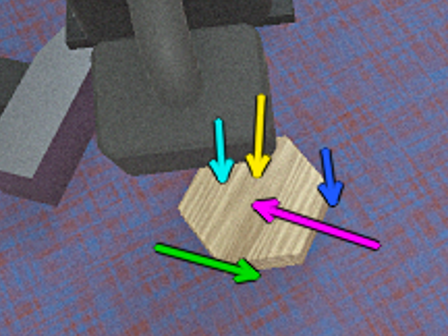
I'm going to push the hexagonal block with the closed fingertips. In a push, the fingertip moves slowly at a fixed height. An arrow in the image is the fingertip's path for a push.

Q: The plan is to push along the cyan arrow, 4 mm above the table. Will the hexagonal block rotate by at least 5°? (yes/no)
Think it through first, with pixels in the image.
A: The push goes from (218, 121) to (222, 178).
In the image, it goes mostly down.
The center of mass is at (256, 203).
The push's line passes left of the center of mass.
Pushing down, left of the center of mass, turns it counterclockwise.
Answer: yes
